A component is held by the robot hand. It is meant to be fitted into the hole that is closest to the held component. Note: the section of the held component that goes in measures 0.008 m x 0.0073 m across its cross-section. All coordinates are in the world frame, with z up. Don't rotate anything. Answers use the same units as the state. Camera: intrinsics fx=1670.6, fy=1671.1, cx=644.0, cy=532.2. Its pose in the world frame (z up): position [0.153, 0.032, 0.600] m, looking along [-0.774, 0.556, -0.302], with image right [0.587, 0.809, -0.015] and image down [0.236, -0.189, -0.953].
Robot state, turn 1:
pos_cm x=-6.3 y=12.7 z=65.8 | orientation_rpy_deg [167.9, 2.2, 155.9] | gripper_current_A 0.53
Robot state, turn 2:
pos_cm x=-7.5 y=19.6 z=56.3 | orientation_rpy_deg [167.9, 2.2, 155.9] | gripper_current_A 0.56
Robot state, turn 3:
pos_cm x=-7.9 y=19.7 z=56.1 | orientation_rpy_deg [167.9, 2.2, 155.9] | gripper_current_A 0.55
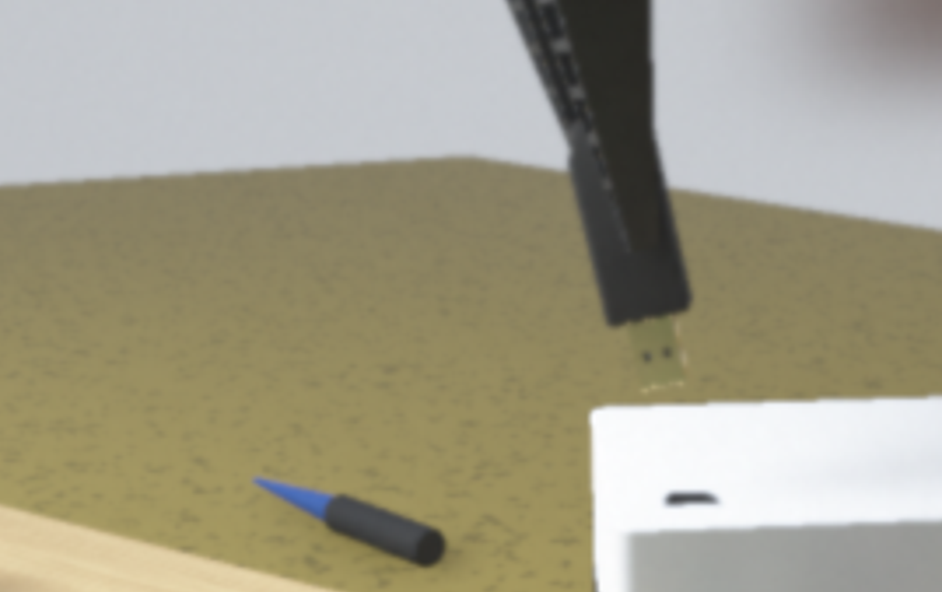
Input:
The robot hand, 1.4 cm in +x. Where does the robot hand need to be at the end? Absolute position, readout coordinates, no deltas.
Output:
x=-6.5 y=19.7 z=56.1

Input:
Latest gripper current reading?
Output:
0.55 A

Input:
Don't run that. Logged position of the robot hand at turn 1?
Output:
x=-6.3 y=12.7 z=65.8

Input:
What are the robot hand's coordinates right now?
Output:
x=-7.9 y=19.7 z=56.1
